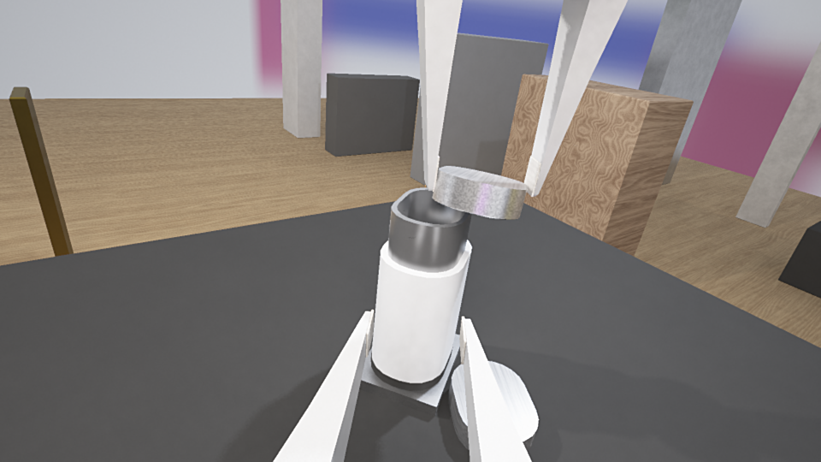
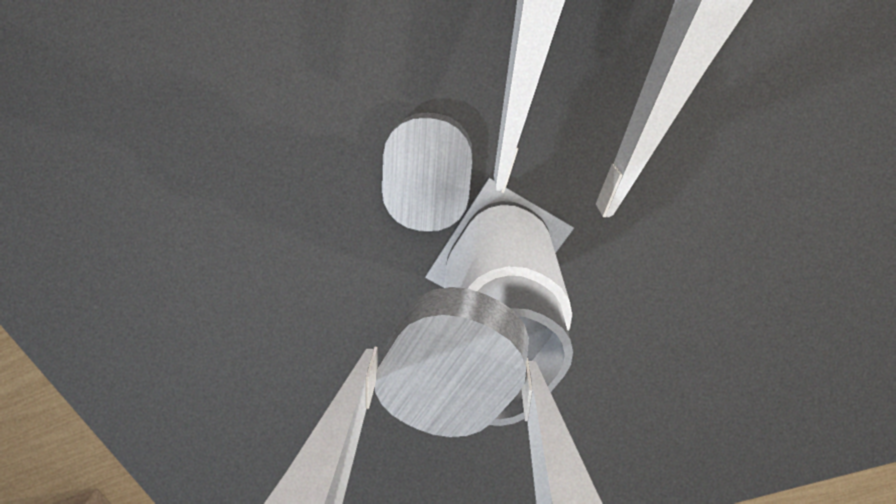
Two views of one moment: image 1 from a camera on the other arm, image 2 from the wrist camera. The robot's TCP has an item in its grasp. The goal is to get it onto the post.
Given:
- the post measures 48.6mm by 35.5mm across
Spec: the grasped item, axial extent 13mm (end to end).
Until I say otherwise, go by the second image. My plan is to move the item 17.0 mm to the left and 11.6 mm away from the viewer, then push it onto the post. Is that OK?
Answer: Not yet. That move goes the wrong way. Tilt the item's tail end 8 deg to the right and 10 deg toward the viewer, pivoting on its leading end. Twist it 3 deg clockwise, as seen from its tail end. Move the item 17.0 mm to the right and 11.6 mm away from the viewer. Then push it straight on.
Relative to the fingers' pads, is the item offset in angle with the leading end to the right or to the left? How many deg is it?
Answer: 7 deg right
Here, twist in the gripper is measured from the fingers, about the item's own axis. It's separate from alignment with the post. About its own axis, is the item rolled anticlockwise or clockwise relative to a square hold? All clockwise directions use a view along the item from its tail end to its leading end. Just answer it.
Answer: Clockwise
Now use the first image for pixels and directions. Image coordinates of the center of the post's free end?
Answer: (433, 205)
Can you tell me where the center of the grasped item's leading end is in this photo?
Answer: (477, 204)
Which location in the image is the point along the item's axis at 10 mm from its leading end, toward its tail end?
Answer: (482, 183)
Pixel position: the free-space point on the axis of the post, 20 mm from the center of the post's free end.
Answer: (439, 165)
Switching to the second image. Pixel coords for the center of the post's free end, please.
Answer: (506, 370)
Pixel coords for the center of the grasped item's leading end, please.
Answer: (454, 350)
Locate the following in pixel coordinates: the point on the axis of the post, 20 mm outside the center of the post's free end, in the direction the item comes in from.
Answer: (508, 409)
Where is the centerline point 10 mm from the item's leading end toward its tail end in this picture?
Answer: (448, 373)
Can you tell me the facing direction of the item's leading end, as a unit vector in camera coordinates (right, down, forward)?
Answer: [0.18, -0.55, 0.81]
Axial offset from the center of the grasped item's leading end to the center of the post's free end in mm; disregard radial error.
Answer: 5.8 mm
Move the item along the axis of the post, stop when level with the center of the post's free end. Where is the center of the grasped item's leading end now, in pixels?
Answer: (454, 340)
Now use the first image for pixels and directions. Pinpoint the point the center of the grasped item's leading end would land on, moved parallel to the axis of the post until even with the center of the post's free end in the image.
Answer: (474, 215)
